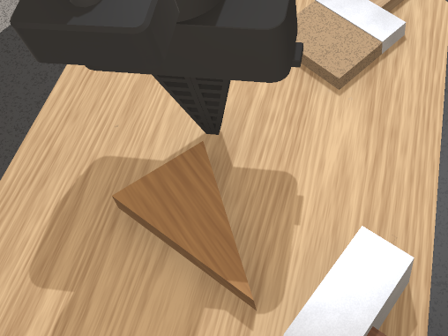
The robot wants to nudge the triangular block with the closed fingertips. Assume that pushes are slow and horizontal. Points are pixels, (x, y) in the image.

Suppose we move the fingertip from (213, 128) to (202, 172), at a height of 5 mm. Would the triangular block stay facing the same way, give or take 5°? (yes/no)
yes

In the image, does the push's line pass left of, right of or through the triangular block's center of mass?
Through it

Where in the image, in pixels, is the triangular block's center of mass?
(189, 213)
